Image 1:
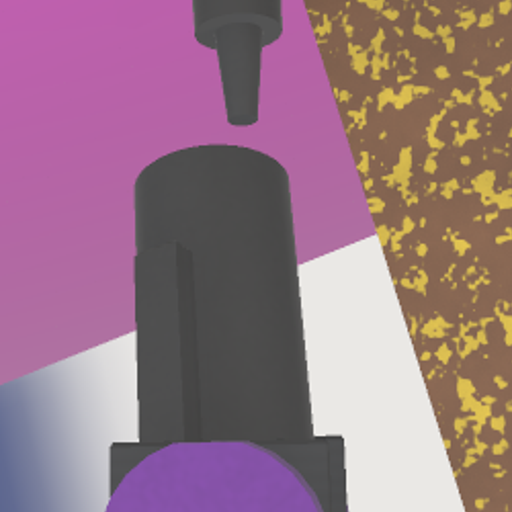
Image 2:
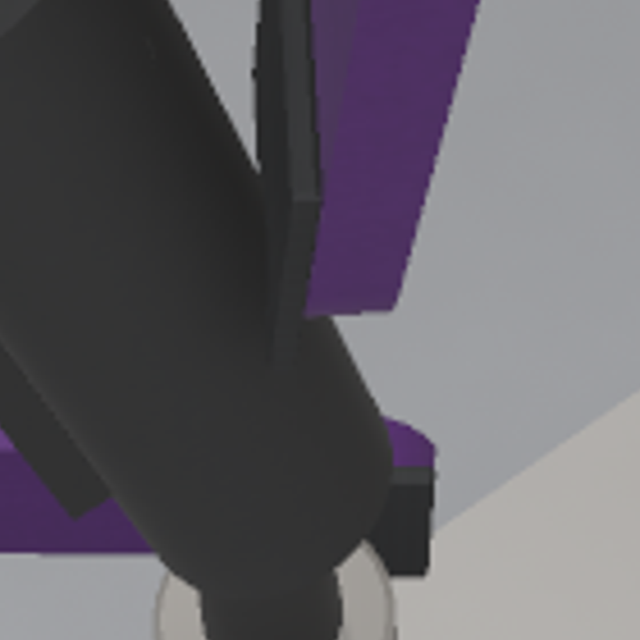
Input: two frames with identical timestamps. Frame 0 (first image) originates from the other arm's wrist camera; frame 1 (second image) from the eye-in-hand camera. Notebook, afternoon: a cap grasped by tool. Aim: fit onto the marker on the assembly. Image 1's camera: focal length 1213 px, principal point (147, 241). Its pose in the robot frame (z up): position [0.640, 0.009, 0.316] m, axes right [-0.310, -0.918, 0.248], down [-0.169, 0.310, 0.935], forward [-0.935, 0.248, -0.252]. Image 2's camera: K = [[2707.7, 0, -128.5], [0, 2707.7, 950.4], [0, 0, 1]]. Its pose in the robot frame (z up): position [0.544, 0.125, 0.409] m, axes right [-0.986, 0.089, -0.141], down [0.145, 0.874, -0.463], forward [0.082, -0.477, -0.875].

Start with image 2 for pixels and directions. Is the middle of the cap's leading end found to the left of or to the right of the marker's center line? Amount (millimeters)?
right, 0.9 mm
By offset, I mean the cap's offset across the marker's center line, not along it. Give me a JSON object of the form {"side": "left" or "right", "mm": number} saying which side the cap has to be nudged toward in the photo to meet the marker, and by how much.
{"side": "left", "mm": 0.9}
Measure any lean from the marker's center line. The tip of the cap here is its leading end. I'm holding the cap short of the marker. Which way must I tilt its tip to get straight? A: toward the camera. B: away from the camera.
B
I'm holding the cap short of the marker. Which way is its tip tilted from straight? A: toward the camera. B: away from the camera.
A
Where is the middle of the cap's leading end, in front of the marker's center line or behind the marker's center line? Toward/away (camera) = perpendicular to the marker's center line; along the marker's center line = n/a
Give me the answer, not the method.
in front
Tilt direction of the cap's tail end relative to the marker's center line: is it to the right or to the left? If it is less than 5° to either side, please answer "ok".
left
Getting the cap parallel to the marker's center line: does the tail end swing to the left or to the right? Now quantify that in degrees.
right, 11°
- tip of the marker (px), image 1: (242, 120)
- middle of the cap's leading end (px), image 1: (211, 184)
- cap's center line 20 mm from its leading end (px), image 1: (223, 381)
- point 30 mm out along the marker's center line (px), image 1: (258, 438)
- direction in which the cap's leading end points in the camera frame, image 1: [-0.03, -0.88, 0.47]
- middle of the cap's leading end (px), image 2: (265, 481)
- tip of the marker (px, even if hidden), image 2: (247, 470)
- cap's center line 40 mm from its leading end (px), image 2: (17, 83)
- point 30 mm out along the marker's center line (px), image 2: (202, 208)
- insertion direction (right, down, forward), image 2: [0.20, 0.26, 0.94]
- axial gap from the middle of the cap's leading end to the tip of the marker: 5.7 mm
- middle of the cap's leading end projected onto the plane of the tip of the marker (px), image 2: (272, 522)
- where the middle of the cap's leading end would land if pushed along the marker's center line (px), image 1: (208, 128)
